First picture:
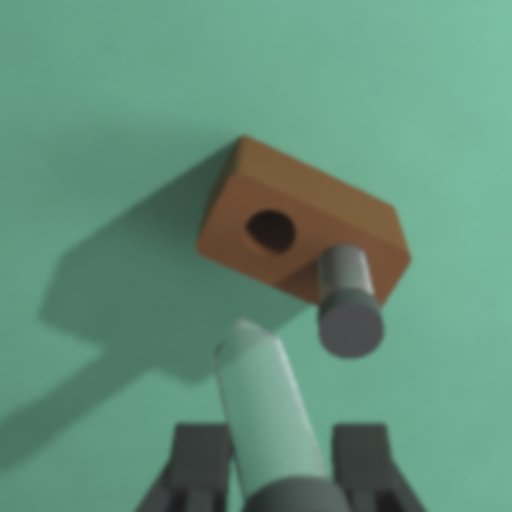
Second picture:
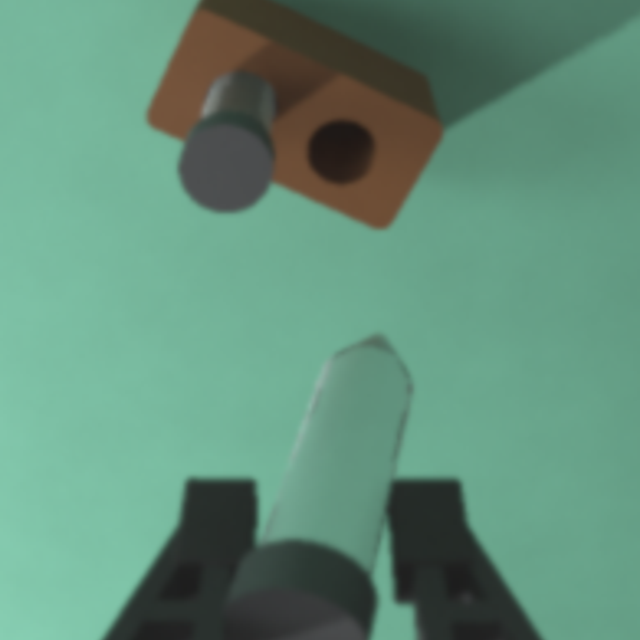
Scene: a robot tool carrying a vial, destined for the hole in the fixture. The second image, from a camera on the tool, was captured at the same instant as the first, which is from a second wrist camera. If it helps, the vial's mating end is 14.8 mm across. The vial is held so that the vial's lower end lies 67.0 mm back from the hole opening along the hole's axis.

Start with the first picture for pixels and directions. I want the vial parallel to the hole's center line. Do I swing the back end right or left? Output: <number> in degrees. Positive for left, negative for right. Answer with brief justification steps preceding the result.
Tip at [239, 325]
50 mm back along its center line: [282, 476]
If it were straight, that would be at [226, 479]
The difference has a component of 55.5 px right
At about 5.95 px/mm, that's 55.5 / 5.95 = 9.3 mm
Its back end leans asin(9.3 / 50) = 11° that way, so its tip points left
=> 11

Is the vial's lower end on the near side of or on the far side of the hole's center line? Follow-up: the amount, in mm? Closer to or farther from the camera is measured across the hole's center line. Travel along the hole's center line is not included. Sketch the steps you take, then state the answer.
The first picture: tip at [239, 325], hole at [269, 233]
The second picture: tip at [378, 342], hole at [341, 152]
Let g be the gap along the axis, d the offset away from the first picture's camera, and s the offset to the right in the first picture
s ≈ -6.1 mm
In the first picture it looks 20.5 mm out along the axis: 0.42 g + 0.91 d + 0.03 s = 20.5
In the second picture it looks 32.0 mm out along the axis: 0.36 g - 0.93 d - 0.1 s = 32.0
Solving: g = 66.6 mm, d = -8.0 mm
=> Near side, 8.0 mm

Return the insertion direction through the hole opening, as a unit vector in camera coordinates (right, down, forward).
[-0.01, -0.49, 0.87]

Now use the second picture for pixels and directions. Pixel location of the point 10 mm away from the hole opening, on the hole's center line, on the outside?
[342, 169]

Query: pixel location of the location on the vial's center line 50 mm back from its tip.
[322, 540]

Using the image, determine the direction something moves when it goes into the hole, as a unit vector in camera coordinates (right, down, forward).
[-0.01, -0.50, 0.87]

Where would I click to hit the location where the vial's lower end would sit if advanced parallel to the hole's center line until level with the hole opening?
[365, 187]

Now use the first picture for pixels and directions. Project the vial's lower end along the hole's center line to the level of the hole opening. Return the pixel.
[251, 207]

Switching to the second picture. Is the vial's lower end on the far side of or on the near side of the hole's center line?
Far side

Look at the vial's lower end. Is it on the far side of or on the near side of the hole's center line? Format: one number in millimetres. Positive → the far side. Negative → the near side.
8.7

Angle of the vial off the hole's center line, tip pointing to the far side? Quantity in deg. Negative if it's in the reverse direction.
1

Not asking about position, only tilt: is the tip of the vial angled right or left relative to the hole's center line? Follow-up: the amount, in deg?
Right, 11°
